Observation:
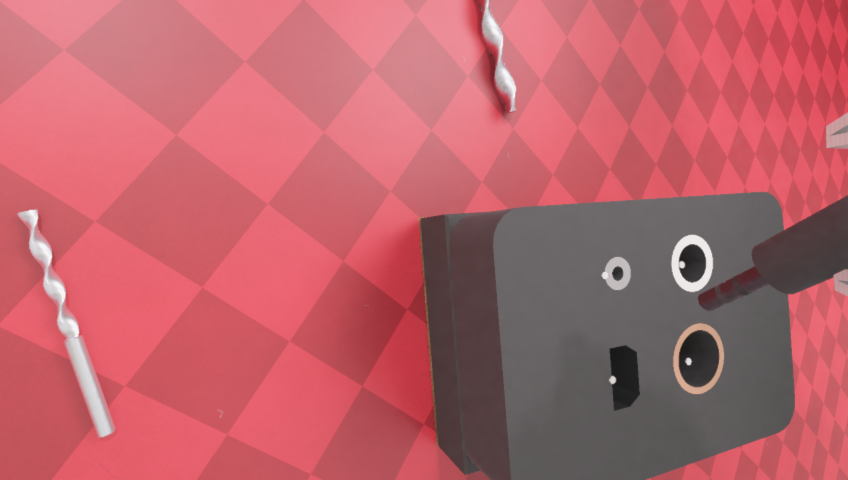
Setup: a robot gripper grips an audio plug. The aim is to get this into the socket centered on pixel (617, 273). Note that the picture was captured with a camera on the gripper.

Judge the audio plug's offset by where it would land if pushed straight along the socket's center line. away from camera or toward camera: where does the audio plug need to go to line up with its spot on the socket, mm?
away from camera, 21.1 mm
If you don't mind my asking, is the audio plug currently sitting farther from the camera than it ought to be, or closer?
closer
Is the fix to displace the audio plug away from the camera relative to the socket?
Yes
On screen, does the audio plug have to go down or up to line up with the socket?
Up
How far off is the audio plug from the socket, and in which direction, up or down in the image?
4.8 mm down
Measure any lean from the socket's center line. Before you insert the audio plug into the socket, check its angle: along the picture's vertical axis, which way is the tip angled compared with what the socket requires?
Down
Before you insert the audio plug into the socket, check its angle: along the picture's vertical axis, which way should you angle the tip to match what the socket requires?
Up
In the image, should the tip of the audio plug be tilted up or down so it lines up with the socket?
up
